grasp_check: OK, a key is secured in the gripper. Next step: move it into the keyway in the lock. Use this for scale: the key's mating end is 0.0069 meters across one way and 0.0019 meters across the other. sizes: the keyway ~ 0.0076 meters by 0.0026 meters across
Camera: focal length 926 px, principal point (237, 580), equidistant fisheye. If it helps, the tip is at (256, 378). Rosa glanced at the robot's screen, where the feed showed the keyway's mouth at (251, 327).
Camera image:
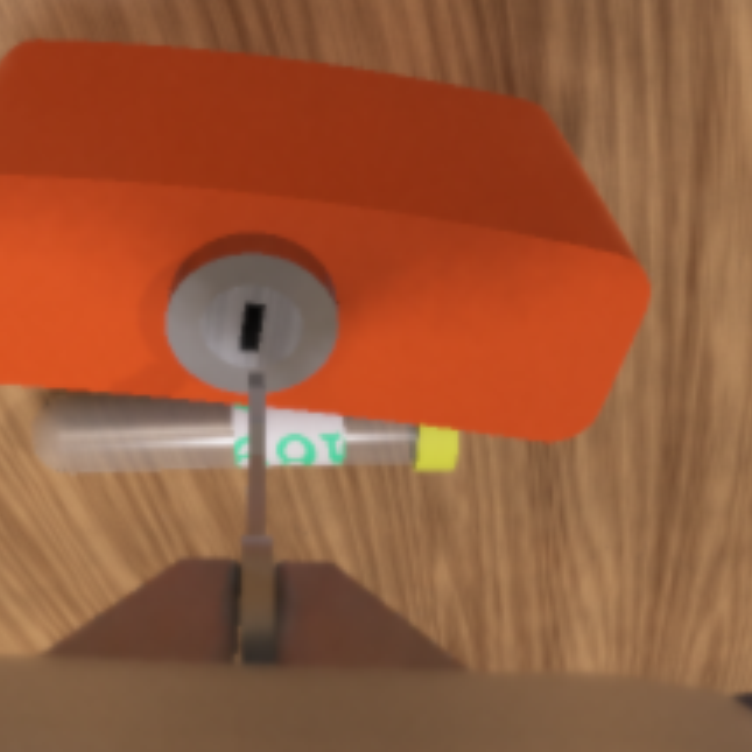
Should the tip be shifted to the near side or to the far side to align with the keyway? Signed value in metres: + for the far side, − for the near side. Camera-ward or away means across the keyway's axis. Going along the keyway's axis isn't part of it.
-0.003
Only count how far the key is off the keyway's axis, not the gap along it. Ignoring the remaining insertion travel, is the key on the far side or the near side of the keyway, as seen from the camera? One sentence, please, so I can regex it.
It is on the far side.
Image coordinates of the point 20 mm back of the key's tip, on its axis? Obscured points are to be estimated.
(256, 492)
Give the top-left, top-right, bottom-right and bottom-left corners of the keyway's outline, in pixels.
(245, 302), (265, 304), (258, 352), (238, 350)
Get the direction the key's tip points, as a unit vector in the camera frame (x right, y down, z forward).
[0.02, -0.77, 0.63]
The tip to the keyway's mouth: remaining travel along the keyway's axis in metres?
0.006 m
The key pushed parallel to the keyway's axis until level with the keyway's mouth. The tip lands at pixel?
(257, 349)
